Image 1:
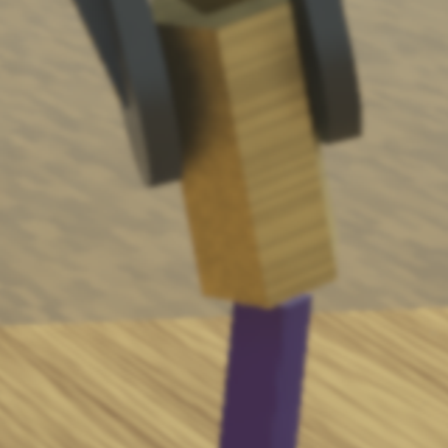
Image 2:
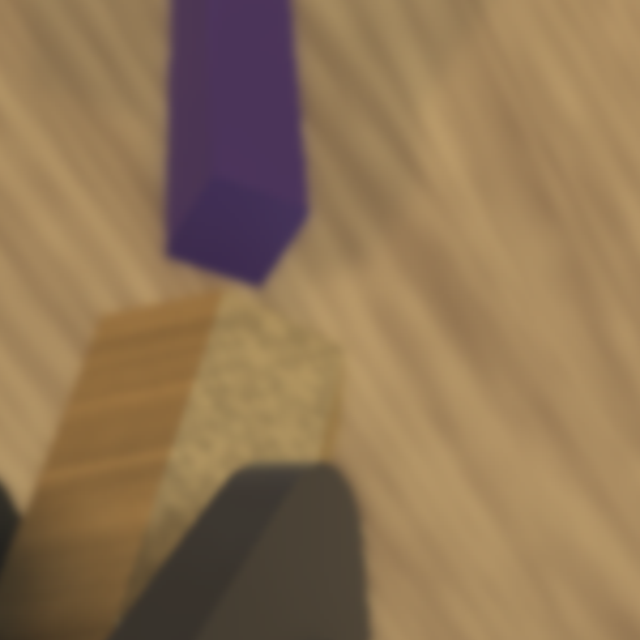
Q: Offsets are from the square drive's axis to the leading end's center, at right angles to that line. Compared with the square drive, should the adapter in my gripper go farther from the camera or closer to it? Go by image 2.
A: It should go closer to the camera.
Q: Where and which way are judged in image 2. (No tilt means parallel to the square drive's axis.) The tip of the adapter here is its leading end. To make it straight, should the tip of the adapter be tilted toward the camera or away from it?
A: The tip should be tilted 14.5° away from the camera.
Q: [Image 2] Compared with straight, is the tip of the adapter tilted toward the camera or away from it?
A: The tip is tilted 14.5° toward the camera.
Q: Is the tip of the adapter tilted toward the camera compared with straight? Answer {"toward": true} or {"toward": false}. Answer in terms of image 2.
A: {"toward": true}
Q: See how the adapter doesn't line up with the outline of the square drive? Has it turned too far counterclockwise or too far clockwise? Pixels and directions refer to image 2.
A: clockwise
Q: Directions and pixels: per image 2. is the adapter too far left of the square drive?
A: yes
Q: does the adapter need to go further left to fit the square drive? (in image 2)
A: no
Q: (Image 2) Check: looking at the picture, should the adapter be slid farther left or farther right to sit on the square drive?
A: Farther right
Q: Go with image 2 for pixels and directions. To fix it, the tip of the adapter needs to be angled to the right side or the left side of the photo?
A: It needs to be angled to the left side.
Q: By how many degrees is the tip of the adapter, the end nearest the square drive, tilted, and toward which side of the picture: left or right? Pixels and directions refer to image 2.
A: 15.2° to the right
